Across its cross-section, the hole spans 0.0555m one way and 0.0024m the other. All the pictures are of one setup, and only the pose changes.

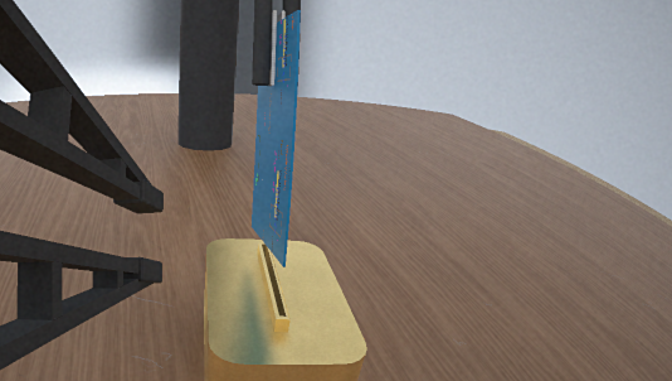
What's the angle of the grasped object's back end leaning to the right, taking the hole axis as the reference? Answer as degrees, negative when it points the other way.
-2
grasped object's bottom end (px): [266, 244]
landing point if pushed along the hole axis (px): [264, 265]
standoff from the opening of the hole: 9.3 mm

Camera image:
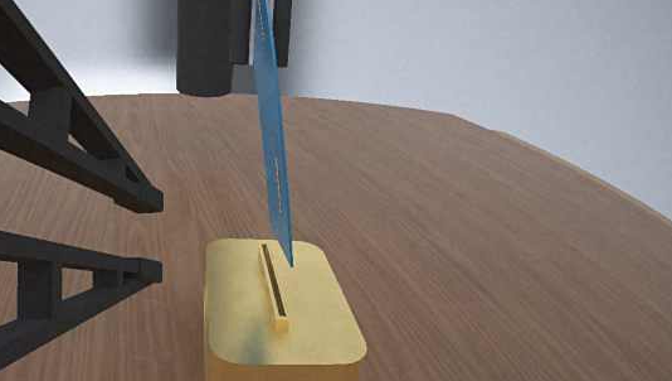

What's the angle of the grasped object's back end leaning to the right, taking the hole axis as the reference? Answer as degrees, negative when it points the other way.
-10
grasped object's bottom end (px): [279, 243]
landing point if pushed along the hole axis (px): [274, 289]
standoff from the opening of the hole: 19.0 mm

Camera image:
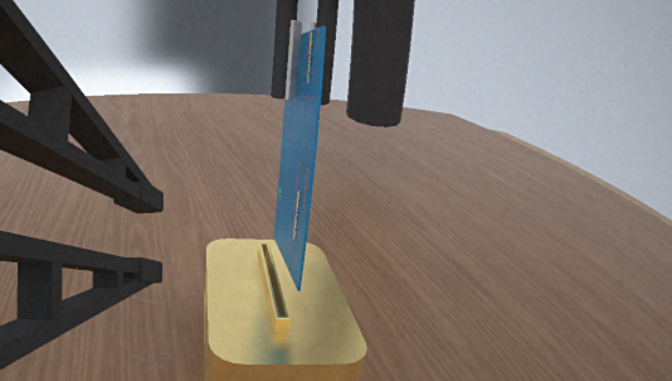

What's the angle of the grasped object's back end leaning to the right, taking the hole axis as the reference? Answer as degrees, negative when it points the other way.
-1
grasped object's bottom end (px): [285, 261]
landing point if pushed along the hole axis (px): [283, 273]
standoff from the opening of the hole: 5.6 mm

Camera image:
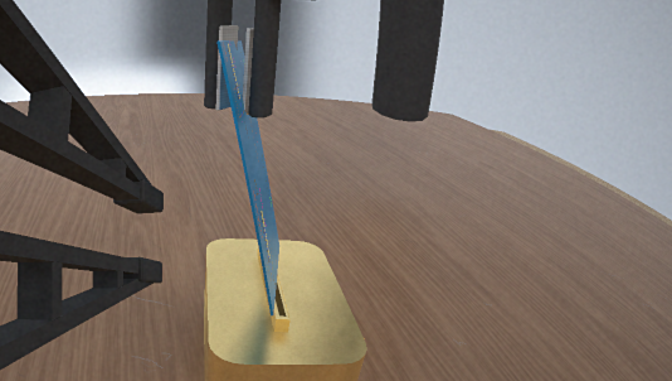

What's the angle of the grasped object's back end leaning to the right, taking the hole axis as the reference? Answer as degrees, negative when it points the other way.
-15
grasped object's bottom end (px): [276, 276]
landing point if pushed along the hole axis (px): [275, 284]
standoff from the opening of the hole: 3.3 mm
